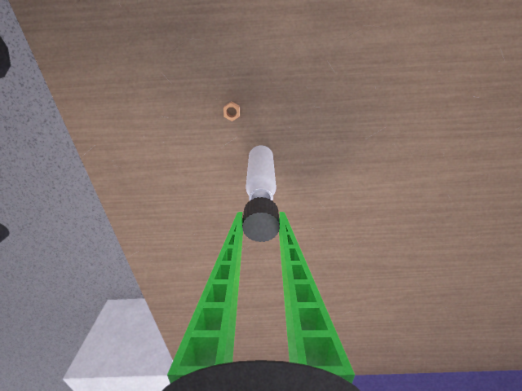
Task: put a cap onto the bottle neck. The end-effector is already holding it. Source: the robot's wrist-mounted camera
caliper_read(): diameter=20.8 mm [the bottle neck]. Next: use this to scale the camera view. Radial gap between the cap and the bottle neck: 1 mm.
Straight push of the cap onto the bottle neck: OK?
Yes. It's lined up and straight, so slide it straight on.
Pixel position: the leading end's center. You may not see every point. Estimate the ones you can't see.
[261, 211]
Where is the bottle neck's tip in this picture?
[261, 198]
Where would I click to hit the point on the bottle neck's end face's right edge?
[272, 198]
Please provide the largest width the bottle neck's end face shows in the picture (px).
23 px
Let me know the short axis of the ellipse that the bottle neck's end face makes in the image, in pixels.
19 px
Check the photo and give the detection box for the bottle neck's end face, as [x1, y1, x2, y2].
[249, 189, 272, 208]
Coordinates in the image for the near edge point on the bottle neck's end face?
[260, 189]
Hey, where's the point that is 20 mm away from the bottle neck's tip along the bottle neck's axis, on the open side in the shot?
[261, 212]
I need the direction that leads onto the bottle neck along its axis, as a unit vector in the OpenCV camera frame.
[0.00, -0.53, 0.85]
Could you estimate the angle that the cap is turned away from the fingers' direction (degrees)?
2°
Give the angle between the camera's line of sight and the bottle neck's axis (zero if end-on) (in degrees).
33°
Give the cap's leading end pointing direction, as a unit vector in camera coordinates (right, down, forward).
[0.00, -0.53, 0.85]
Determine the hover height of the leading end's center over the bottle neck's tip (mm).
20.1 mm
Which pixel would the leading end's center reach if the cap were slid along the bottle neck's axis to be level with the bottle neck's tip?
[261, 198]
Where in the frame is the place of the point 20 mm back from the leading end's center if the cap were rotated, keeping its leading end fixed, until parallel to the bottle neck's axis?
[261, 227]
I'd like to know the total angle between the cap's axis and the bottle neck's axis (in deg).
0°
